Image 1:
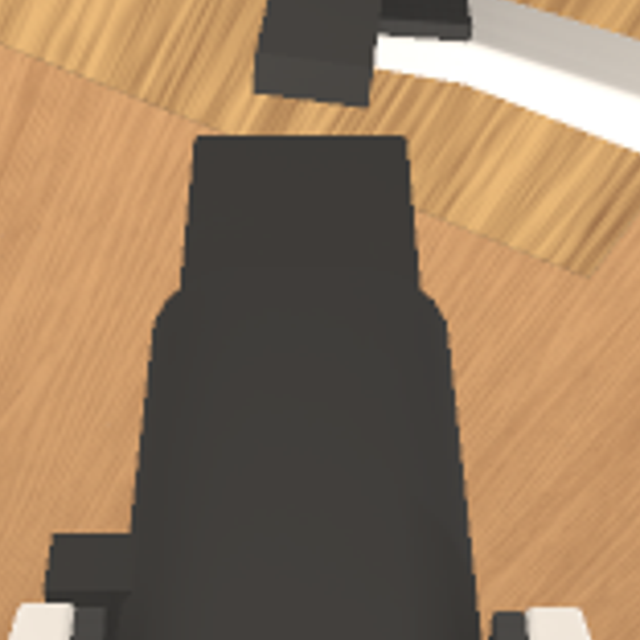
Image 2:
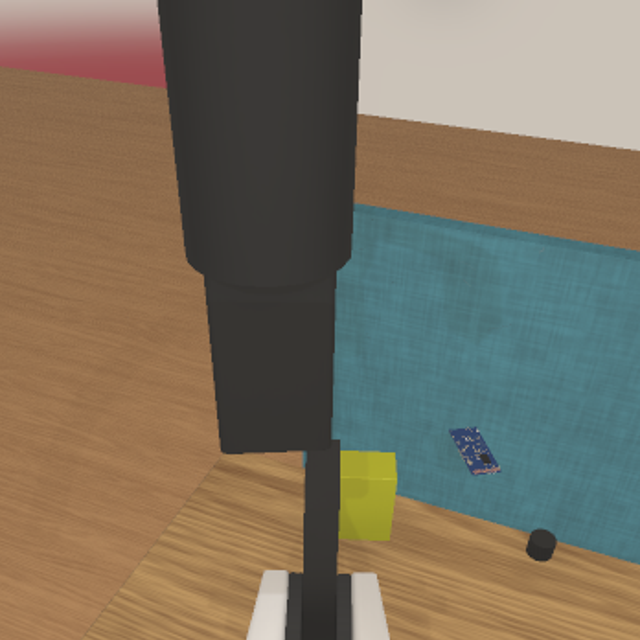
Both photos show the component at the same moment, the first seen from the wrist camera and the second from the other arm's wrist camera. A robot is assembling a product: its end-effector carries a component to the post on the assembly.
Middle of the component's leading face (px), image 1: (300, 189)
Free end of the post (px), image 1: (311, 80)
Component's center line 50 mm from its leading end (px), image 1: (299, 562)
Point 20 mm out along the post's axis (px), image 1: (293, 188)
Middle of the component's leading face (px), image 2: (273, 403)
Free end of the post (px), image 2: (323, 463)
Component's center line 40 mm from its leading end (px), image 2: (263, 87)
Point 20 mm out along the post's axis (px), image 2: (326, 337)
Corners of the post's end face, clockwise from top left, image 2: (307, 438), (340, 439), (340, 490), (304, 489)
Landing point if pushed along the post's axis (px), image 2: (275, 463)
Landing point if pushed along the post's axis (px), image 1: (309, 136)
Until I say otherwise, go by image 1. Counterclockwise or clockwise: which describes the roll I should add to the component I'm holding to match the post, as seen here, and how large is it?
Clockwise, 6°.
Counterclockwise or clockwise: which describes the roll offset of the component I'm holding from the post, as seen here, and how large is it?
Counterclockwise, 6°.
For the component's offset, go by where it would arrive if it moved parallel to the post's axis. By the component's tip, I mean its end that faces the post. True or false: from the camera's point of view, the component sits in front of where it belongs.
False
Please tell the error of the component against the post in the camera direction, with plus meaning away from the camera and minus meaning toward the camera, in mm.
+7 mm
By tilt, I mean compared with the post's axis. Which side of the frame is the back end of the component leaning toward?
Right
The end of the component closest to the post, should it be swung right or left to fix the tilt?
It should be swung right.
